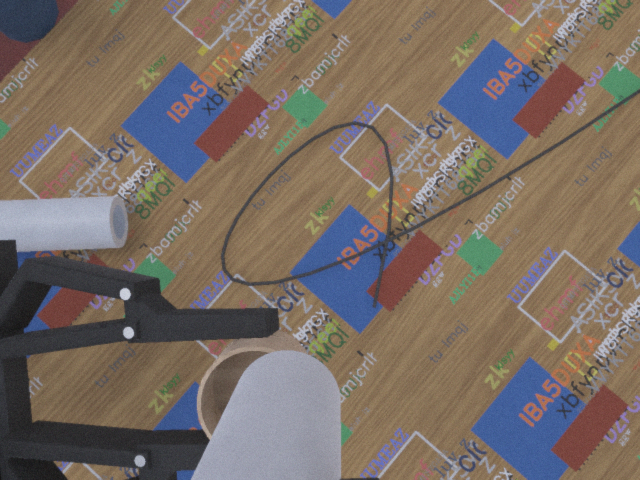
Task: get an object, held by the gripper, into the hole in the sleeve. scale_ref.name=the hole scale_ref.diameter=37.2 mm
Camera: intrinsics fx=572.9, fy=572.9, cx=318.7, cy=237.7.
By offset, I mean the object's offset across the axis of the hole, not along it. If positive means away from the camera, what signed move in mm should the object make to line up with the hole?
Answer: +7.9 mm
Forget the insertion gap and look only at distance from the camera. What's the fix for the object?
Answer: Move it away from the camera.
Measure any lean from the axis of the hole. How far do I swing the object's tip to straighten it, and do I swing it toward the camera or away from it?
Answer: 6°, away from the camera
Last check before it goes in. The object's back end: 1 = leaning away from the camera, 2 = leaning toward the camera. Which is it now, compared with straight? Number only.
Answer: 1
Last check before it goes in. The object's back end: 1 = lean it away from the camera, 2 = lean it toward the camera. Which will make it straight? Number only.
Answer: 2
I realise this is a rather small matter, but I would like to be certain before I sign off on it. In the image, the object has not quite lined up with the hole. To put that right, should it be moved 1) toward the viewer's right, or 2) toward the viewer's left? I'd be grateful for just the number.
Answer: 2
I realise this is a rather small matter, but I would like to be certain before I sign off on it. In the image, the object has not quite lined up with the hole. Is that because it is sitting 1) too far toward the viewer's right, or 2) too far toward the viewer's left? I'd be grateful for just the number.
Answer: 1
